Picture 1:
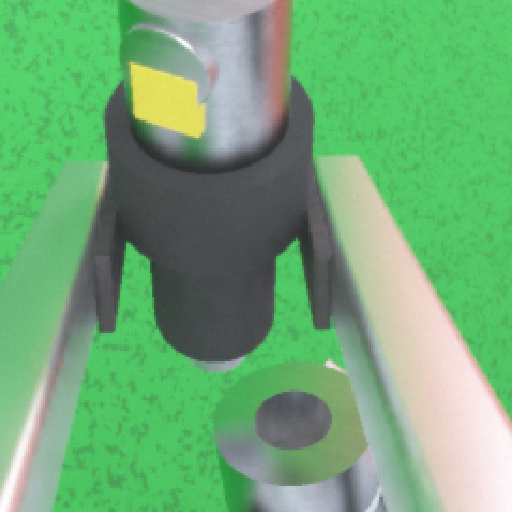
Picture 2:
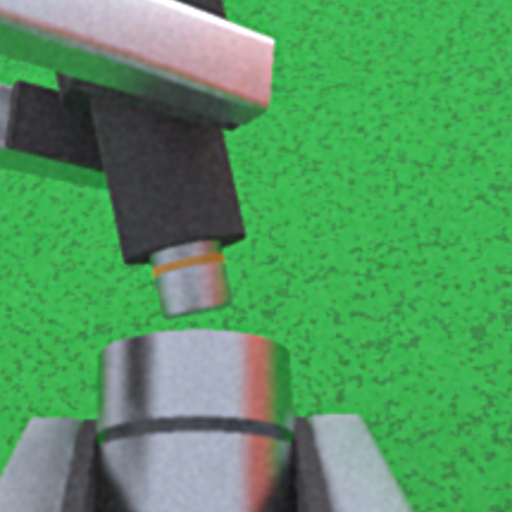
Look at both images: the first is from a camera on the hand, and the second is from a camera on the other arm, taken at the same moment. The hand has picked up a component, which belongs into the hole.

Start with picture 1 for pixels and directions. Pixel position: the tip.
(215, 343)
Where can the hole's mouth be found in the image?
(292, 419)
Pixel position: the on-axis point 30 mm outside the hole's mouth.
(264, 221)
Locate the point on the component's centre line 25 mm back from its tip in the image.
(211, 217)
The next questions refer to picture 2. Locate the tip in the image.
(198, 311)
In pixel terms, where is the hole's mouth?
(193, 358)
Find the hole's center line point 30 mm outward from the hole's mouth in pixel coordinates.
(190, 114)
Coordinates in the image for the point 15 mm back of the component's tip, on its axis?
(172, 191)
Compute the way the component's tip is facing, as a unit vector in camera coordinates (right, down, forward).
[0.21, 0.97, -0.14]
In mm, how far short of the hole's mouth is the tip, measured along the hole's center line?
8.8 mm
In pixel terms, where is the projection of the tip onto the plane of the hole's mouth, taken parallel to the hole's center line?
(199, 382)
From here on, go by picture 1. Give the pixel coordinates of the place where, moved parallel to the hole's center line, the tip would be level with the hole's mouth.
(224, 396)
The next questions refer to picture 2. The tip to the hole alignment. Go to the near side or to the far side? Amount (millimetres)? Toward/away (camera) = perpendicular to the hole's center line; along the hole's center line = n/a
near side, 10.2 mm
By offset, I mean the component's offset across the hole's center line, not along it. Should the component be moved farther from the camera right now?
No
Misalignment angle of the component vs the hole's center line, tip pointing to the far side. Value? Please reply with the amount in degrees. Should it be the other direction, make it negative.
13.5
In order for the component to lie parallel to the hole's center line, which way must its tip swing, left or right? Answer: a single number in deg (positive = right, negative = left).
-11.3
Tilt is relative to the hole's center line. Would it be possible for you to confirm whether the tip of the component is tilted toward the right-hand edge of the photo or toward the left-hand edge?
It is tilted toward the right-hand edge.
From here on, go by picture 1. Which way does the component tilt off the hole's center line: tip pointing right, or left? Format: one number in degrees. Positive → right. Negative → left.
-5.5
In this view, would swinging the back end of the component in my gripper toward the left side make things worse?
No
